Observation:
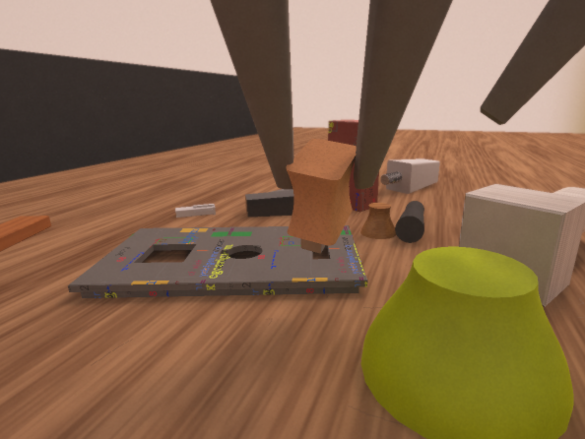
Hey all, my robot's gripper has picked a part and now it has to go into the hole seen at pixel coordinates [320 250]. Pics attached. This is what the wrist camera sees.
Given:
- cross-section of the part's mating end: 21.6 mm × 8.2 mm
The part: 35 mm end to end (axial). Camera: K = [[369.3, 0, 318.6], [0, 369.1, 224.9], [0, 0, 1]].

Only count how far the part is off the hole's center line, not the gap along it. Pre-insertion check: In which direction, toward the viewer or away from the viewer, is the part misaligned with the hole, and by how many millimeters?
Toward the viewer, 41 mm
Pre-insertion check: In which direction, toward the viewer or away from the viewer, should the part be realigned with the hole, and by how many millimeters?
Away from the viewer, 41 mm
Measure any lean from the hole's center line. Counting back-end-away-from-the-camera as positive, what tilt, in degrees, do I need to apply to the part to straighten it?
19 degrees
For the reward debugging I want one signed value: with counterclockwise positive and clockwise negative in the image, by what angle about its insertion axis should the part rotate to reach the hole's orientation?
22°
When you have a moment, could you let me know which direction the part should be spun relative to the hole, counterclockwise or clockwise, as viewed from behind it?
Counterclockwise
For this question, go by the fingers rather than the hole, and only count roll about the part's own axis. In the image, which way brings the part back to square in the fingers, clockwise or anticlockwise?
anticlockwise
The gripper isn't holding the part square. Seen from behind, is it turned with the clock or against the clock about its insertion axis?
It's turned with the clock.
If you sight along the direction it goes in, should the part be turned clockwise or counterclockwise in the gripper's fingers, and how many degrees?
Counterclockwise, 22 degrees
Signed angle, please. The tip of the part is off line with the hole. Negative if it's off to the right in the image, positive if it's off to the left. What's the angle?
2°
